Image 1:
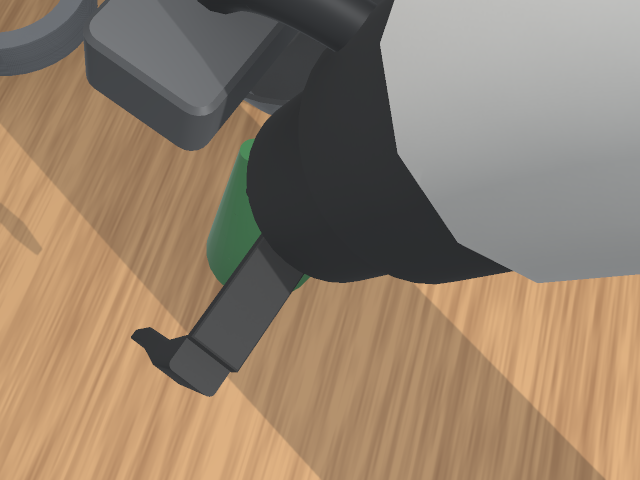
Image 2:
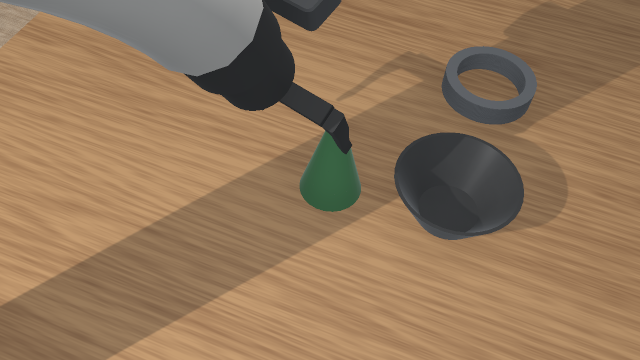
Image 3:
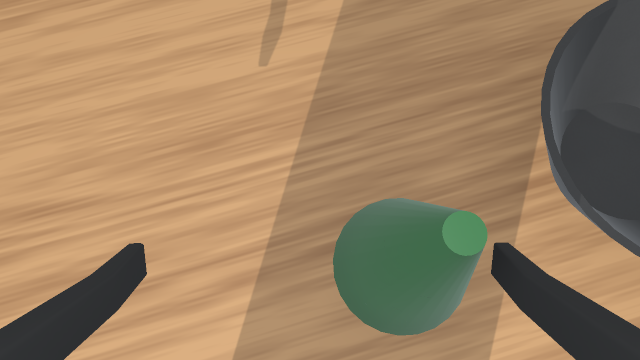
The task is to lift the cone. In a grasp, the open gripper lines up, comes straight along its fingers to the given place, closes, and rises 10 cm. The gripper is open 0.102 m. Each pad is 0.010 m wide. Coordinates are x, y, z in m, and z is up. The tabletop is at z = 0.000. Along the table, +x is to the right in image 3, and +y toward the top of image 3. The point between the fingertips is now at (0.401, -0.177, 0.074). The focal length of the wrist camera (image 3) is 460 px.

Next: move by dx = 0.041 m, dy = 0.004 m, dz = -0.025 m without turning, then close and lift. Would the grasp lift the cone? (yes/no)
yes

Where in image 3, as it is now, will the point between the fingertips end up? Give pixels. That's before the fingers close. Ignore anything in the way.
(437, 254)

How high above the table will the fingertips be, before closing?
0.049 m
